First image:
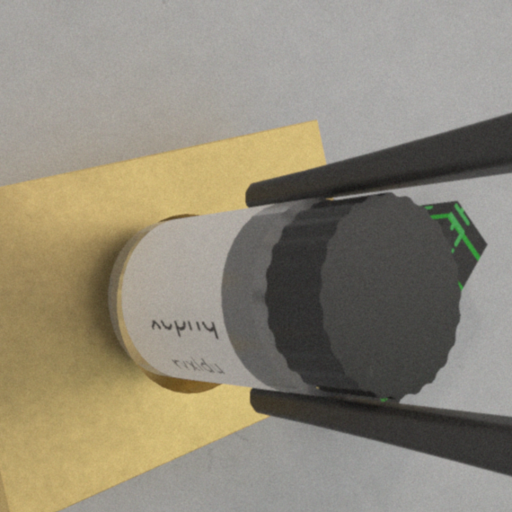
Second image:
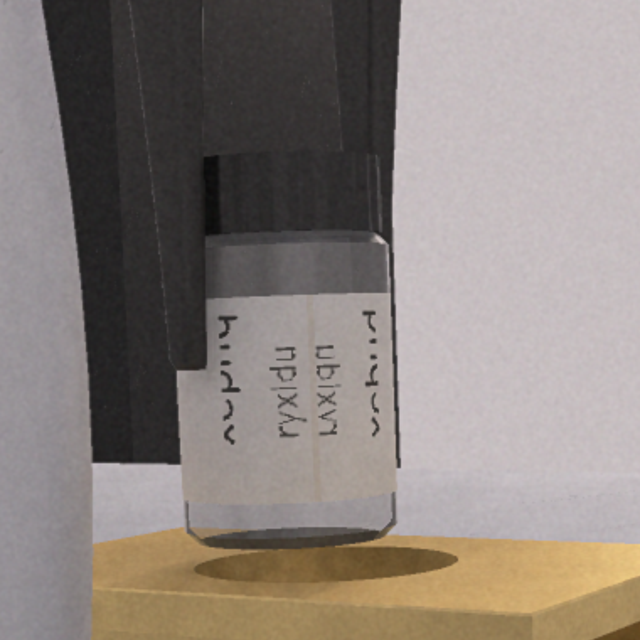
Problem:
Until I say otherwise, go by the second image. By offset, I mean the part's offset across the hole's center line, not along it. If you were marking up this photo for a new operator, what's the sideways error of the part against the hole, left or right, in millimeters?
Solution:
Left, 5.4 mm
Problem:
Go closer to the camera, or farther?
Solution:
Closer.
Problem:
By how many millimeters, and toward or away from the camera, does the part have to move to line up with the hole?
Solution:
7.8 mm toward the camera.
